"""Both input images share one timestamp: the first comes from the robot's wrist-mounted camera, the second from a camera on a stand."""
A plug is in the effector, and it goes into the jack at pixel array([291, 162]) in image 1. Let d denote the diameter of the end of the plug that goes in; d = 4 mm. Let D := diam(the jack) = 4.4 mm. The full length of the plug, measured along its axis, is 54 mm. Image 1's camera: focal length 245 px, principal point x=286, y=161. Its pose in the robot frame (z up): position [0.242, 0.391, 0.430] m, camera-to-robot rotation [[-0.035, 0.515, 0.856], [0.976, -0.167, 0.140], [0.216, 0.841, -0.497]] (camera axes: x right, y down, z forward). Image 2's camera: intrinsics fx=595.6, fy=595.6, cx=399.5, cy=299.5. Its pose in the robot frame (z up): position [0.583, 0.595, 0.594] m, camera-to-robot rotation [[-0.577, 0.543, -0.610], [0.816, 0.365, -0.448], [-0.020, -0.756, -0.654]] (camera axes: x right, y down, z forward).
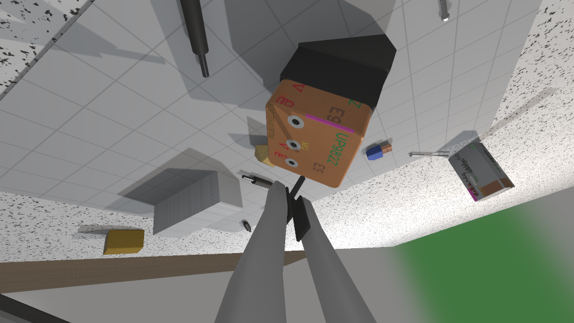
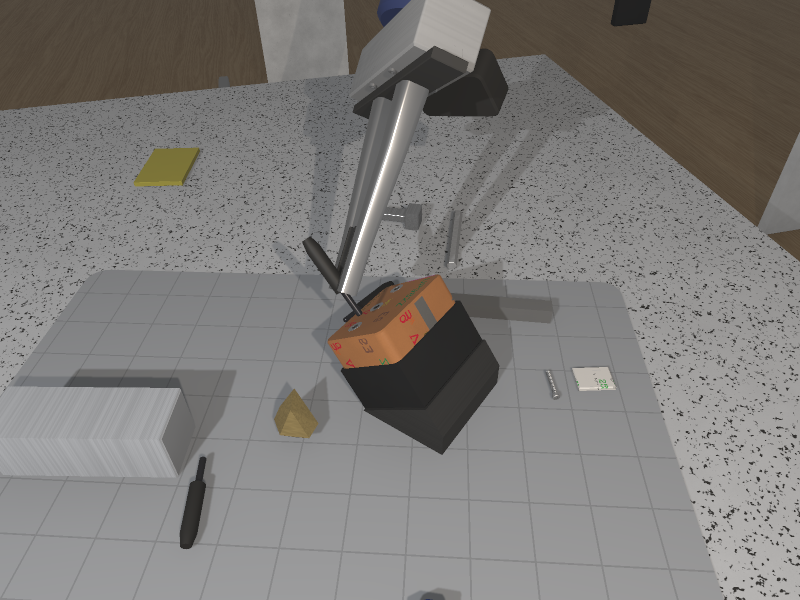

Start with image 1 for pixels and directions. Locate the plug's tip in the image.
x=303, y=176

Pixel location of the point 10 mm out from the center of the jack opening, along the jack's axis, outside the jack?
x=285, y=174

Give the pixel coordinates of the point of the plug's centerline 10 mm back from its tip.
x=296, y=188

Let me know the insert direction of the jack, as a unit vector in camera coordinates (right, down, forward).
[0.39, -0.78, 0.49]

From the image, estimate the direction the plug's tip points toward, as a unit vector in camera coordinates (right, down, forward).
[0.50, -0.73, 0.47]

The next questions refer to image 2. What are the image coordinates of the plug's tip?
x=360, y=314

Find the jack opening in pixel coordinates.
x=355, y=326

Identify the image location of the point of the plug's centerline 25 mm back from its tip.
x=335, y=280

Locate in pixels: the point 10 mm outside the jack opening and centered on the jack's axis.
x=346, y=312

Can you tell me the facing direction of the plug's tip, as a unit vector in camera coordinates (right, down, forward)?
[0.56, 0.81, 0.18]

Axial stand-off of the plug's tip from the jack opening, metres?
0.007 m

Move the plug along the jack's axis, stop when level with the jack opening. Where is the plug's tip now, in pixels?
x=366, y=324

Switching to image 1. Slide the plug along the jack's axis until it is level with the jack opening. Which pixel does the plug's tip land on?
x=306, y=168

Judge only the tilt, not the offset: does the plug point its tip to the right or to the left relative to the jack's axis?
right

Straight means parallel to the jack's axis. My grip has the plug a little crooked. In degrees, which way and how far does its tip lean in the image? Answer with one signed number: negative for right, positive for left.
-6.5°
